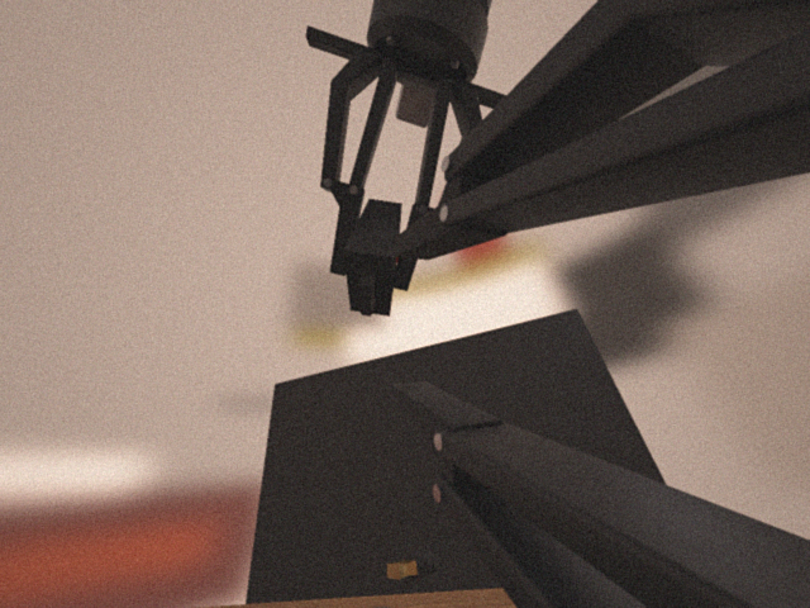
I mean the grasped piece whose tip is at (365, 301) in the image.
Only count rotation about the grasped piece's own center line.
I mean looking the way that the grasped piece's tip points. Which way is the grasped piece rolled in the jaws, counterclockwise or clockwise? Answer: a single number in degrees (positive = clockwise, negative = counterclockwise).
+10
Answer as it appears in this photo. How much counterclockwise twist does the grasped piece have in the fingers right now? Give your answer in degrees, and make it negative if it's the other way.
+10
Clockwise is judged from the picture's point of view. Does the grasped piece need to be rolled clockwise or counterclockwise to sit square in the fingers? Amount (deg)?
clockwise, 10 degrees
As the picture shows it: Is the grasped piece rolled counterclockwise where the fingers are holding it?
yes
